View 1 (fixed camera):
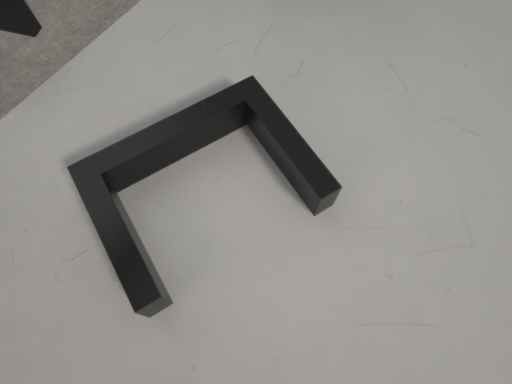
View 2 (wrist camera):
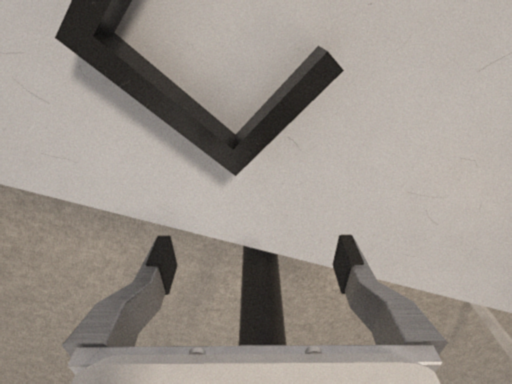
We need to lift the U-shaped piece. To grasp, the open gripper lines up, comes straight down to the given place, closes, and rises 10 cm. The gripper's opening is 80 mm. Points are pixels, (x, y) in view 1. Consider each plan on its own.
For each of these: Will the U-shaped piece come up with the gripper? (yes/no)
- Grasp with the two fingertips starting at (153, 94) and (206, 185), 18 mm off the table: yes
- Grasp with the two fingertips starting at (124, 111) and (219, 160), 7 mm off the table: yes
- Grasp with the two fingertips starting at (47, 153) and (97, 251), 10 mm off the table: no
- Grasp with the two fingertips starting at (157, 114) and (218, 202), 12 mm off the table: yes
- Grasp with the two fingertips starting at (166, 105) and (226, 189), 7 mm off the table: yes
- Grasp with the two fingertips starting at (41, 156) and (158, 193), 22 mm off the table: yes
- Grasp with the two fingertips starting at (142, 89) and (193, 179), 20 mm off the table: yes
